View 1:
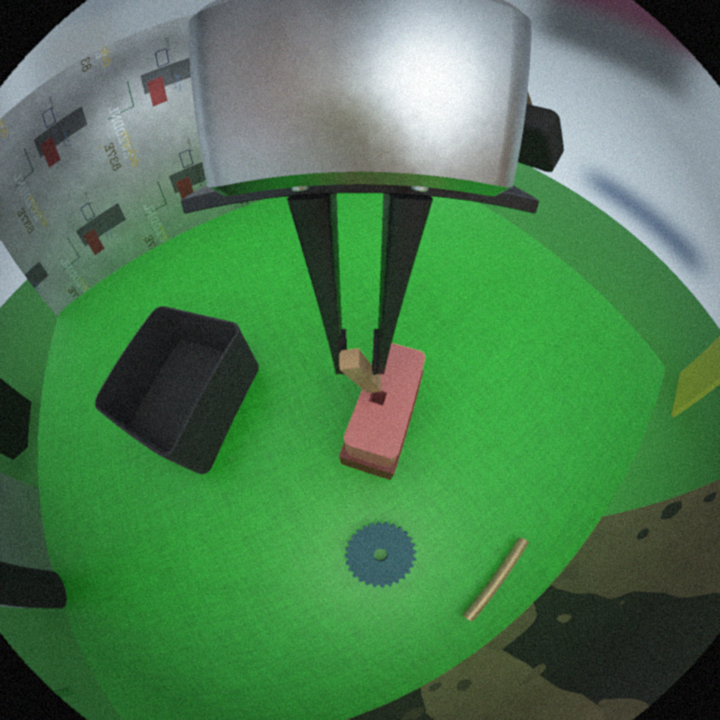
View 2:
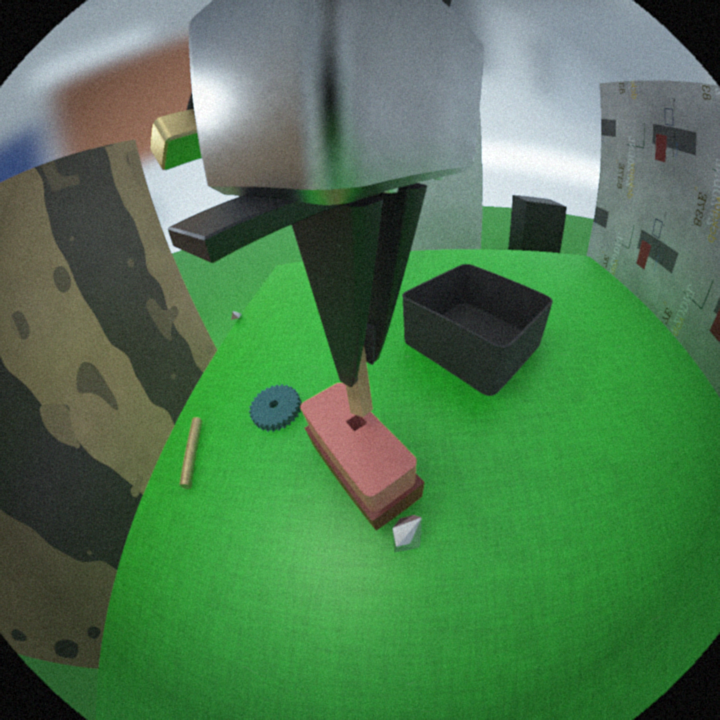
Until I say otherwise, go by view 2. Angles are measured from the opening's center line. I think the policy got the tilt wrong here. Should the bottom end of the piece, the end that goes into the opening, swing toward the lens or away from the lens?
away

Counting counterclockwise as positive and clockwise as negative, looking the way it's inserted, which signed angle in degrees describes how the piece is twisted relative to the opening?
19°

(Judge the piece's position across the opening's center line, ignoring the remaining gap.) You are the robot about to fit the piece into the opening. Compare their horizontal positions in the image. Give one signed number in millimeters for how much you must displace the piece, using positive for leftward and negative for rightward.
+4.7 mm
